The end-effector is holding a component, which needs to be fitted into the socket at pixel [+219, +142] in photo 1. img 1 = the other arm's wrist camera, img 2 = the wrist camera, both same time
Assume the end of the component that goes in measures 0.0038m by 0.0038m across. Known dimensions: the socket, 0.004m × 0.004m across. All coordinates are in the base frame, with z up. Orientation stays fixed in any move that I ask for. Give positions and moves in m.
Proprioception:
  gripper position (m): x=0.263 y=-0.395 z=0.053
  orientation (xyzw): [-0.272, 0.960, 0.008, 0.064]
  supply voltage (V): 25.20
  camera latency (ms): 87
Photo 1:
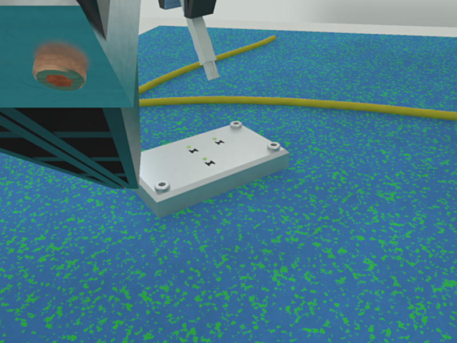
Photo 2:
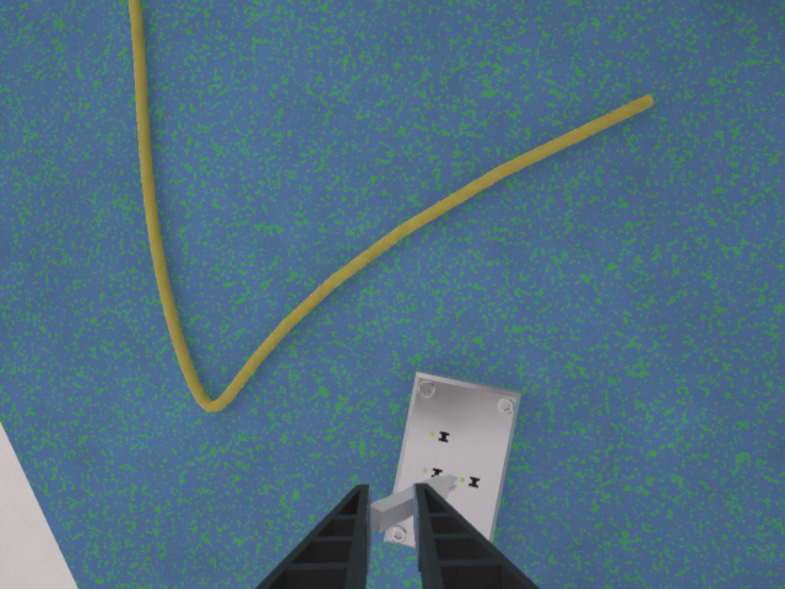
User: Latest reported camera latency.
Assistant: 87 ms

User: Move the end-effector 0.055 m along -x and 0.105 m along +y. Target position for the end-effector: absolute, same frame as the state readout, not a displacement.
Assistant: x=0.208 y=-0.290 z=0.053

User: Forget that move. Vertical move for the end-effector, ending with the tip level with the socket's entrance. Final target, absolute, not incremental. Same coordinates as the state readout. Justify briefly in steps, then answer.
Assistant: Now at x=0.263 y=-0.395 z=0.053
Move by x=0.000 y=0.000 z=-0.035
x: 0.263 + 0.000 = 0.263
y: -0.395 + 0.000 = -0.395
z: 0.053 - 0.035 = 0.018
Answer: x=0.263 y=-0.395 z=0.018
